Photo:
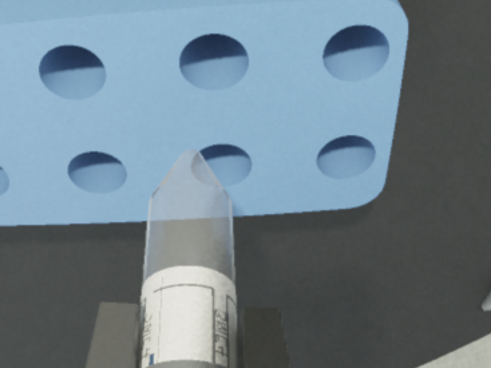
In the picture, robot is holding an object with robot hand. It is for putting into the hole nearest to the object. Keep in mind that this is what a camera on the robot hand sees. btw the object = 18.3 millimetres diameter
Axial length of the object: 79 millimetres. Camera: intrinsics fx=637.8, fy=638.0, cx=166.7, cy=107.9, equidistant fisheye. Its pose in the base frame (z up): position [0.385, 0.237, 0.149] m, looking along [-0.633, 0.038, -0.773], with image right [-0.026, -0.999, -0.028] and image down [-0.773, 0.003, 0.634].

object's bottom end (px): (191, 155)
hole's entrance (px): (213, 62)
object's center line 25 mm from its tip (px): (189, 237)
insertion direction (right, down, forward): [0.03, -0.63, 0.77]
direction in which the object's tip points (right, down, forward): [0.04, -0.63, 0.77]
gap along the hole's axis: 41 mm
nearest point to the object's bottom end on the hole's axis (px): (218, 160)
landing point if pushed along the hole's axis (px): (191, 58)
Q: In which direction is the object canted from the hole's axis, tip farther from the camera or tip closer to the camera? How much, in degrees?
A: 0°
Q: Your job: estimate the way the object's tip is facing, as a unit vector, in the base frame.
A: [0.00, -0.01, -1.00]
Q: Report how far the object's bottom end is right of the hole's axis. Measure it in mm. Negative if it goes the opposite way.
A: -7
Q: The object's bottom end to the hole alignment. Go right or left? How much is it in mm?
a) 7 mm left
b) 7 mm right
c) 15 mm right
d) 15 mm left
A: b
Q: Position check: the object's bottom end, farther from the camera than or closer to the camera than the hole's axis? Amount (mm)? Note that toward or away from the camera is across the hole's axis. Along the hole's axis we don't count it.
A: 2 mm closer
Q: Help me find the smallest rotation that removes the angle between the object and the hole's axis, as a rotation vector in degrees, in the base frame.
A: [1, 0, 0]
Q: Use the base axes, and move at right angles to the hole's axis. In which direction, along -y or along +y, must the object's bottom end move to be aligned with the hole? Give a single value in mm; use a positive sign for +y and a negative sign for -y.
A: -7
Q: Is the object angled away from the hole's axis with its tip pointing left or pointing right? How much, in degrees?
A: 1° right
